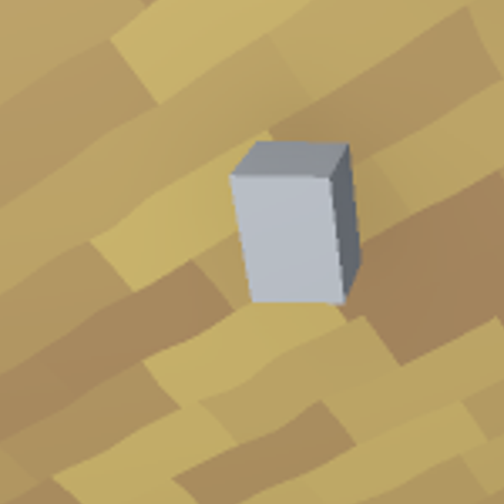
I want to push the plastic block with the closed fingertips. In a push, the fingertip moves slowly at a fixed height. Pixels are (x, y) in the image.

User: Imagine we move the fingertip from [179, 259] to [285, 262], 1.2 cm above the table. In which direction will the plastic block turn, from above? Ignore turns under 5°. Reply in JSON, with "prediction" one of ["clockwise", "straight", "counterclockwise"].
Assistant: {"prediction": "counterclockwise"}
